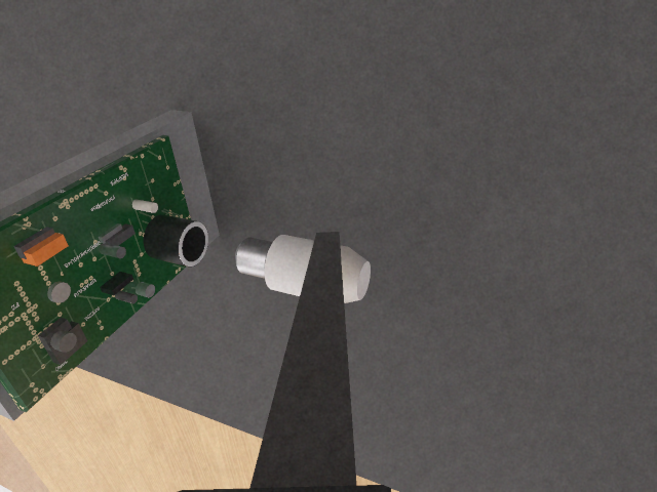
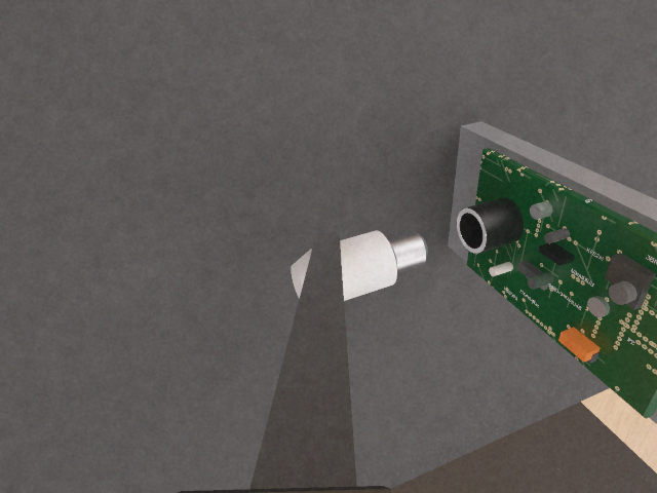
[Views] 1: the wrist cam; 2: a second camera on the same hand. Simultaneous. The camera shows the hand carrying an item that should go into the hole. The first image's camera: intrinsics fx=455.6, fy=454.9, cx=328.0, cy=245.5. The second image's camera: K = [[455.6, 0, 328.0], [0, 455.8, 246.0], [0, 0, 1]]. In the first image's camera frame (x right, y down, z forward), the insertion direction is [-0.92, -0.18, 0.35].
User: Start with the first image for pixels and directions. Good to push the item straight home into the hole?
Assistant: Yes. It's lined up and straight, so push it straight in.
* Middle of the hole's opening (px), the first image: [194, 244]
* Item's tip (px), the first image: [242, 254]
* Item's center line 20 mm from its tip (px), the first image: [295, 265]
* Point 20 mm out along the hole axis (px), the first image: [242, 254]
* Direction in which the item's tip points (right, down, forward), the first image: [-0.92, -0.18, 0.36]
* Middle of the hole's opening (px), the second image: [471, 230]
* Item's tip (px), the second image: [420, 246]
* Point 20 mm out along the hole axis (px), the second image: [420, 246]
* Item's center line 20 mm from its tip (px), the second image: [366, 263]
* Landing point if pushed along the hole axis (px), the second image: [471, 231]
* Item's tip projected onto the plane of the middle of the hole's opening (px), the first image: [193, 243]
